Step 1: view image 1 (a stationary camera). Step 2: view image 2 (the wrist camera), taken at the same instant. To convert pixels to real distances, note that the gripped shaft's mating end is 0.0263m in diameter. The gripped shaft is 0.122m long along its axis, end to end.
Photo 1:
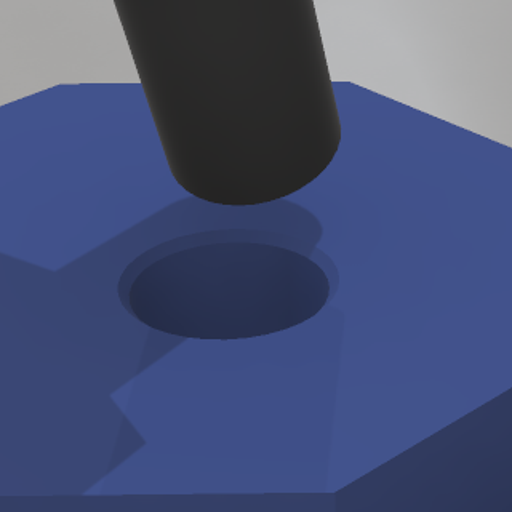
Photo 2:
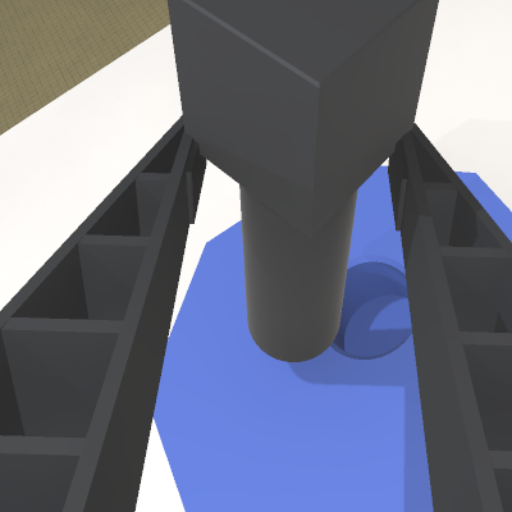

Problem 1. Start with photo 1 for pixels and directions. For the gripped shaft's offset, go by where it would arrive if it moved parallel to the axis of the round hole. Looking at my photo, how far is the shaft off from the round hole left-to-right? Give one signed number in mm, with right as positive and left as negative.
+5.0 mm

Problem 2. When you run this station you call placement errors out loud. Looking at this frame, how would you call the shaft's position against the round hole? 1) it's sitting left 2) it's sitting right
2

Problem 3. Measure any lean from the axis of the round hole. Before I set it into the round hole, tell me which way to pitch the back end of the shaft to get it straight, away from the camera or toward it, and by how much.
Away from the camera by 17°

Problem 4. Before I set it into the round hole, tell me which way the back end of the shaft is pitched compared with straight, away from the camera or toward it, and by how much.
Toward the camera by 17°

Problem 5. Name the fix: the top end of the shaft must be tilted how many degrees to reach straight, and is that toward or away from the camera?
17 degrees away from the camera

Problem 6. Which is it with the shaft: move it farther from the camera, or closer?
Move it closer to the camera, 18.9 mm.

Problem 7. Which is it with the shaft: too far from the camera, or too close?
Too far from the camera, 18.9 mm.

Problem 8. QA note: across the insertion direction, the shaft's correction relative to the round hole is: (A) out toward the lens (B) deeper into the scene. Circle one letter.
A

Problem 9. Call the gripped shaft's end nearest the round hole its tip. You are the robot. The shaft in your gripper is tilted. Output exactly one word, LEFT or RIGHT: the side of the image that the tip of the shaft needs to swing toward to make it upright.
LEFT

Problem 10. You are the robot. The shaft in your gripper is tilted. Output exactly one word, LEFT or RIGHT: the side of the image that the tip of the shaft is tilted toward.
RIGHT

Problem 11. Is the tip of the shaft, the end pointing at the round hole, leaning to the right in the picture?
Yes
